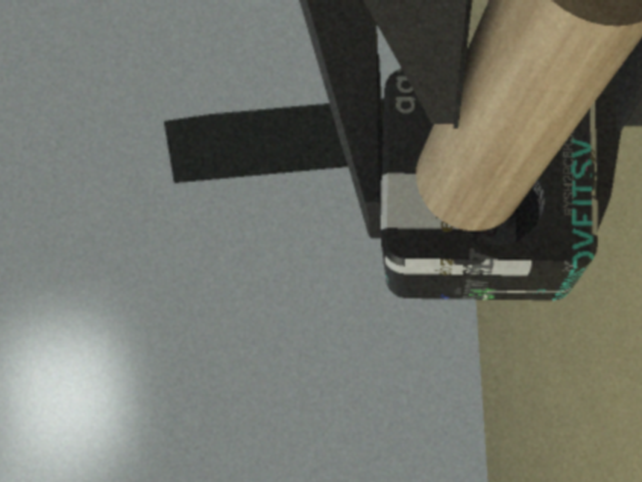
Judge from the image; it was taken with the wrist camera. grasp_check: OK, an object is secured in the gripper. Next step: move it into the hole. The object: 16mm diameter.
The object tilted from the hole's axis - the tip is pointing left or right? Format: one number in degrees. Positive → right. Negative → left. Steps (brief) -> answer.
Tip at (469, 180)
30 mm back along its center line: (538, 60)
If it were straight, that would be at (485, 80)
The difference has a component of 48.2 px right
At about 8.78 px/mm, that's 48.2 / 8.78 = 5.5 mm
Its rear end leans asin(5.5 / 30) = 11° that way, so its tip points left
Final answer: -11
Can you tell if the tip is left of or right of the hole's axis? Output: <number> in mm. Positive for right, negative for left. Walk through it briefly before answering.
Tip at (469, 180), hole at (495, 199)
Gap along the axis ≈ 18.9 mm
Pushed straight in, it lands at (462, 222)
Its miss has a component of 28.0 px left
Scale that way ≈ 5.91 px/mm
Offset = 28.0 / 5.91 = 4.7 mm
Final answer: -4.7
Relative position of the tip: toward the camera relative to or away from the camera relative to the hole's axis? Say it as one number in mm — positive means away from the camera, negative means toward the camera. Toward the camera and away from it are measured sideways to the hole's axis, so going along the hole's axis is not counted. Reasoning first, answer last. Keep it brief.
Tip at (469, 180), hole at (495, 199)
Gap along the axis ≈ 18.9 mm
Pushed straight in, it lands at (462, 222)
Its miss has a component of 29.6 px toward the camera
Scale that way ≈ 5.63 px/mm
Offset = 29.6 / 5.63 = 5.3 mm
Final answer: -5.3
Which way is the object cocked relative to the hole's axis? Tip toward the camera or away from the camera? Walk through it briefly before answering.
Tip at (469, 180)
30 mm back along its center line: (538, 60)
If it were straight, that would be at (485, 80)
The difference has a component of 34.2 px away from the camera
At about 8.13 px/mm, that's 34.2 / 8.13 = 4.2 mm
Its rear end leans asin(4.2 / 30) = 8° that way, so its tip points toward the camera
Final answer: Toward
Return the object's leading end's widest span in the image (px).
108
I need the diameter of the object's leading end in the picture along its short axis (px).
94
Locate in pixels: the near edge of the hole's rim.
(486, 244)
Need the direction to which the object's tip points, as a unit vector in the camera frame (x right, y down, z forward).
[-0.20, 0.26, 0.94]
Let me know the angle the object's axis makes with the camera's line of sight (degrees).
31
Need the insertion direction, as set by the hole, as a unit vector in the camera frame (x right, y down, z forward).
[0.00, 0.17, 0.99]
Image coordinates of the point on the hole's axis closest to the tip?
(507, 153)
